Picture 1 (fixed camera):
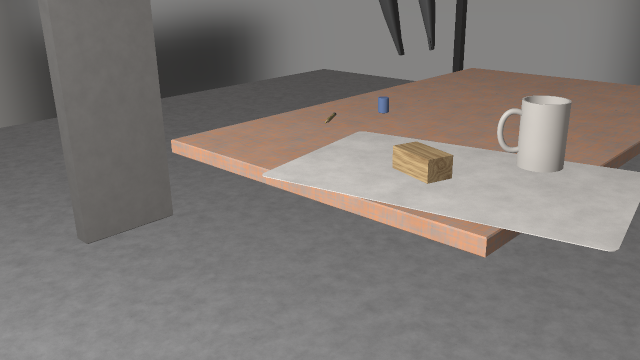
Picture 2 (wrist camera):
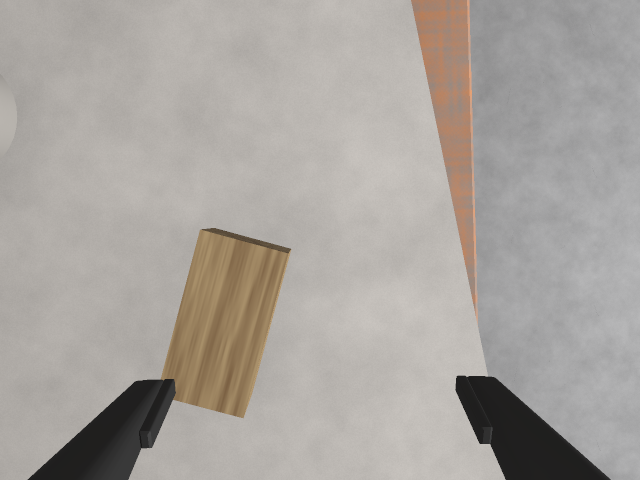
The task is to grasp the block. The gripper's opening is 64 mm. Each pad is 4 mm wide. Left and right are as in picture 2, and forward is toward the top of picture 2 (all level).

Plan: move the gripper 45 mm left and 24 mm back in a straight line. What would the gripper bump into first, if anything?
Nothing
